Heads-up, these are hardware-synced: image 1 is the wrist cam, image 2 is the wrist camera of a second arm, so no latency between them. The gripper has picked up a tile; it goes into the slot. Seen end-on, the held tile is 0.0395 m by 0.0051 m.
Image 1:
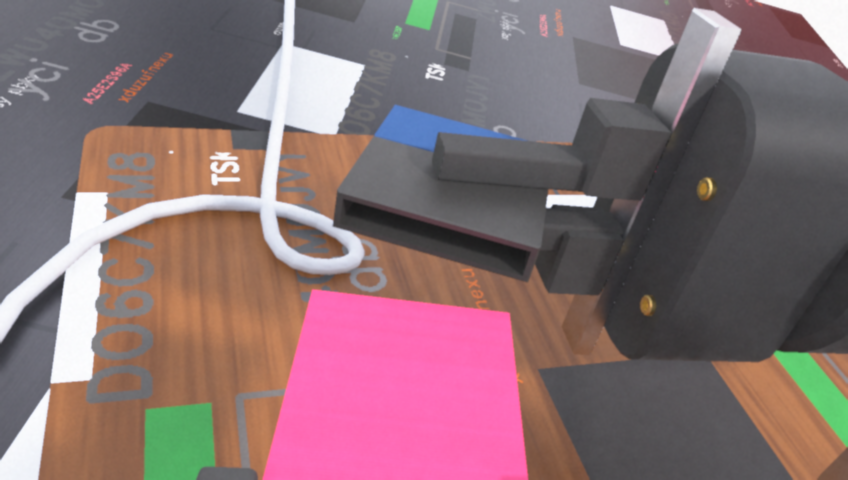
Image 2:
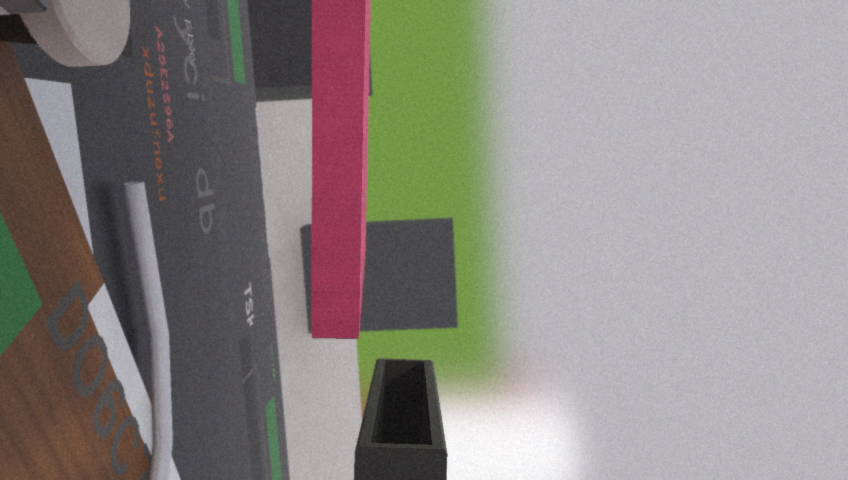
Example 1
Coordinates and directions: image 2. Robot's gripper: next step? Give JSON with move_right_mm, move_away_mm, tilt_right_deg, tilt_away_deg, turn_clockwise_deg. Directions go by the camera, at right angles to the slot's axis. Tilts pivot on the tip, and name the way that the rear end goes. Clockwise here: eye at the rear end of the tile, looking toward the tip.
{"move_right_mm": 8.6, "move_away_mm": -0.4, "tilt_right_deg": 1, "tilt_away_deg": 11, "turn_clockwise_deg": 3}
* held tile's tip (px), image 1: (410, 310)
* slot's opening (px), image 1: (433, 237)
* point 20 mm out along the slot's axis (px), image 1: (411, 294)
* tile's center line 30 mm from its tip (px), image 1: (401, 431)
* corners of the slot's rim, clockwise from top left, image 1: (342, 198), (531, 251), (522, 276), (339, 223)
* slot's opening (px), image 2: (403, 393)
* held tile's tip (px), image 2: (344, 285)
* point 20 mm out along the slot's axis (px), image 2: (409, 247)
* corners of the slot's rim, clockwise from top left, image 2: (385, 360), (424, 361), (432, 444), (371, 443)
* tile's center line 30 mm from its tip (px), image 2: (347, 57)
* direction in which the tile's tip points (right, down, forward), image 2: [-0.04, 0.97, 0.23]
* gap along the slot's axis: 14.5 mm
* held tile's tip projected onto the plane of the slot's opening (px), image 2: (340, 391)
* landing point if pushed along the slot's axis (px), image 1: (425, 269)
